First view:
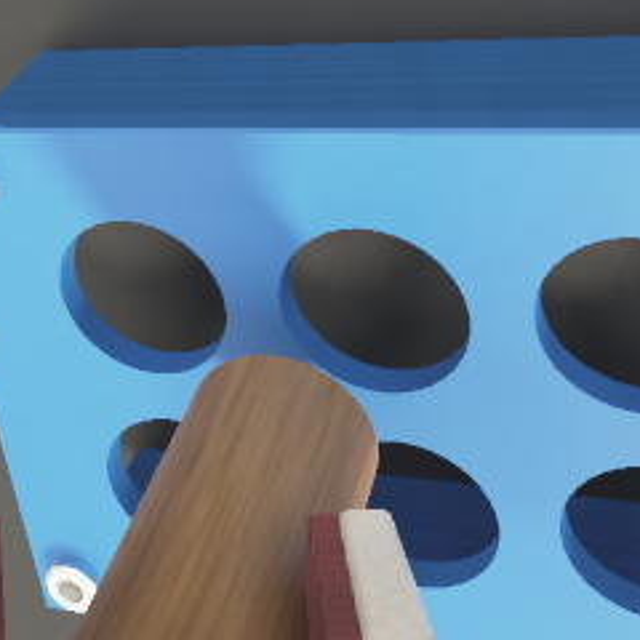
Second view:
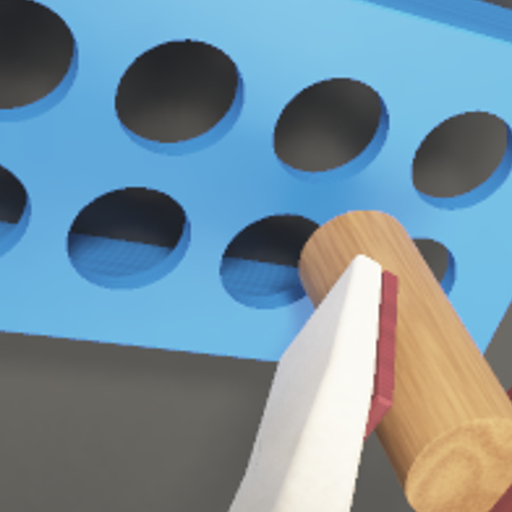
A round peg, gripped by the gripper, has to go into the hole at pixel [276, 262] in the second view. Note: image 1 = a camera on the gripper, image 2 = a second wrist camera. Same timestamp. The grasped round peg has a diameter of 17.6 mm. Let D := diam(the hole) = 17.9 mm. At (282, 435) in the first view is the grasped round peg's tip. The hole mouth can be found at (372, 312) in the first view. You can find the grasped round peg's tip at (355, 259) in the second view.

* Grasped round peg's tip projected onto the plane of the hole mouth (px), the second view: (337, 228)
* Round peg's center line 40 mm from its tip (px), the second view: (448, 428)
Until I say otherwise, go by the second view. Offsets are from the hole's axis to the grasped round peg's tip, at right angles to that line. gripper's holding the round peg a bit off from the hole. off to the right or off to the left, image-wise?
to the right
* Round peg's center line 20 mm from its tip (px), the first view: (217, 600)
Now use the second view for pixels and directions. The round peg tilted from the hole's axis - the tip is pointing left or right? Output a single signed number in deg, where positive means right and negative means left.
1
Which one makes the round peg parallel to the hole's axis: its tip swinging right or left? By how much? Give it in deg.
Left, 1 degree
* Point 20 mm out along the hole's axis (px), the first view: (312, 456)
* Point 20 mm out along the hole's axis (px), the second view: (317, 339)
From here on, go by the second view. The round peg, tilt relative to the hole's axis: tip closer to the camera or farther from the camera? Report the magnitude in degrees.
Farther, 1 degree
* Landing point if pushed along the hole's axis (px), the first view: (309, 376)
